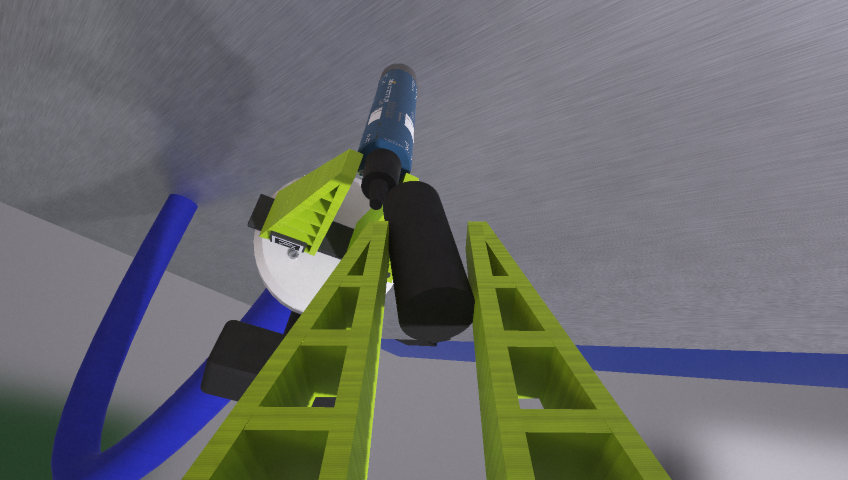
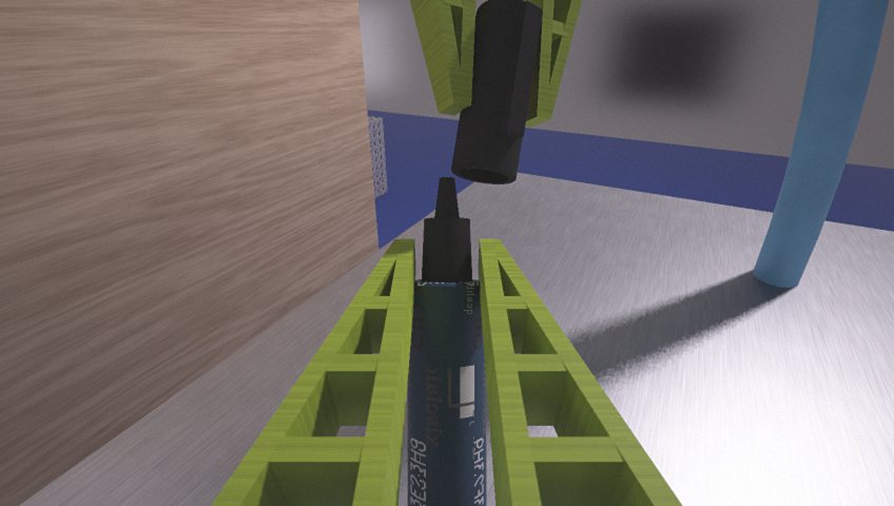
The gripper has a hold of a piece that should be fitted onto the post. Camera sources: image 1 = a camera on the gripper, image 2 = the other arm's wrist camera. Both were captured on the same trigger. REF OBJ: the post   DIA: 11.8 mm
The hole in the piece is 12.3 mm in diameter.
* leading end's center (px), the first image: (411, 205)
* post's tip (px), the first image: (375, 204)
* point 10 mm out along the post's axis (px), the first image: (371, 225)
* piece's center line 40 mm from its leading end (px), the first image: (438, 315)
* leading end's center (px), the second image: (483, 176)
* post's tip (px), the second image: (446, 178)
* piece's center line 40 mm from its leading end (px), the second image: (507, 18)
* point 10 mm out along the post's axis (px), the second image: (446, 135)
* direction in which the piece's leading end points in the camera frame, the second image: [-0.16, 0.99, -0.06]
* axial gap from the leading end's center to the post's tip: 1.4 mm
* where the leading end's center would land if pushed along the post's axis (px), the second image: (483, 181)
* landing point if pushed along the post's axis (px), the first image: (411, 202)

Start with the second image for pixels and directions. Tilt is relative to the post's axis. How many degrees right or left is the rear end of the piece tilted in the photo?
9° right.

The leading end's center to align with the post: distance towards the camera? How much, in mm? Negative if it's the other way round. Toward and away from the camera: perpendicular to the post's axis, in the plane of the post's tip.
5.3

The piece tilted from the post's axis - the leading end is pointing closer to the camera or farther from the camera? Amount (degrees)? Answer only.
closer, 3°

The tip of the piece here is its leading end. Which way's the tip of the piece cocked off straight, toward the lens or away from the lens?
Toward

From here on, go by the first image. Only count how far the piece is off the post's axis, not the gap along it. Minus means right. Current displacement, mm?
-9.9 mm

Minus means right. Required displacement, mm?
9.9 mm
